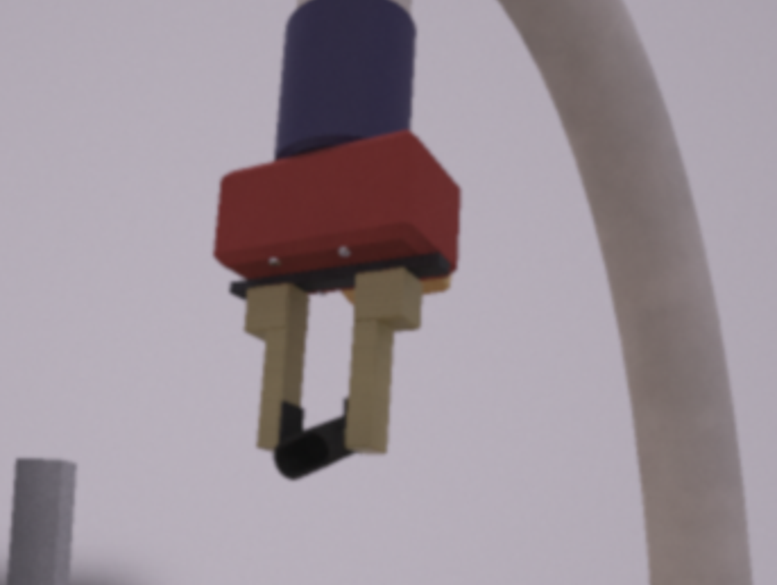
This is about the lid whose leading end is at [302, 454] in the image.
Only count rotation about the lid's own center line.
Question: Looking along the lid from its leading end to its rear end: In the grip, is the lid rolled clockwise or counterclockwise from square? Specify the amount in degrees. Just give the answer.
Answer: 21° counterclockwise
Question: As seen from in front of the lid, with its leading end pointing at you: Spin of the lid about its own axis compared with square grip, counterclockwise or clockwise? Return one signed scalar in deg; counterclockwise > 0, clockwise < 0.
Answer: 21
